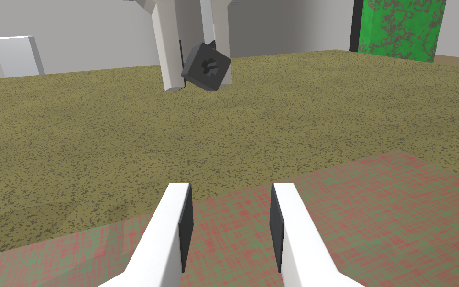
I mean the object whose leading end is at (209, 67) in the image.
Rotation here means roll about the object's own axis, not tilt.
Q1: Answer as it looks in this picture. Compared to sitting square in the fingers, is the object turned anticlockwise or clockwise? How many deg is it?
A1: clockwise, 31°

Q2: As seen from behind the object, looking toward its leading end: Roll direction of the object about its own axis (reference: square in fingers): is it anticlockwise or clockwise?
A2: anticlockwise

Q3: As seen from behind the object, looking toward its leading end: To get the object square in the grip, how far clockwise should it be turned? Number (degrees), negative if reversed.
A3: 31

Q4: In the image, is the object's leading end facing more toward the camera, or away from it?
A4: toward
